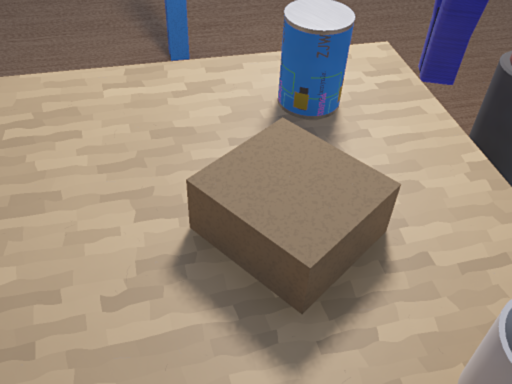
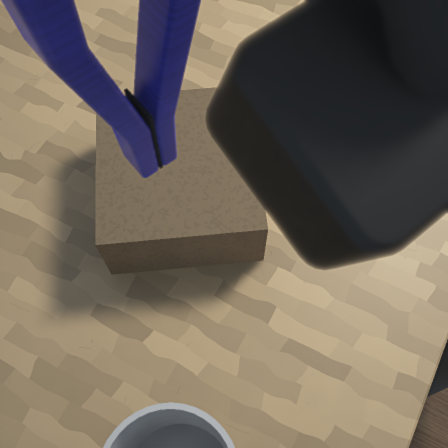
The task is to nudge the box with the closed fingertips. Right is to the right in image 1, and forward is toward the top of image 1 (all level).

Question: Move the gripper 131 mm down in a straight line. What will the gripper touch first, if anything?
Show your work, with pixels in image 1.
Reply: Path of the gripper's tip: (435, 74) to (386, 230)
Height above the table: 204 mm to 73 mm
Nothing is in the way.
Answer: Nothing
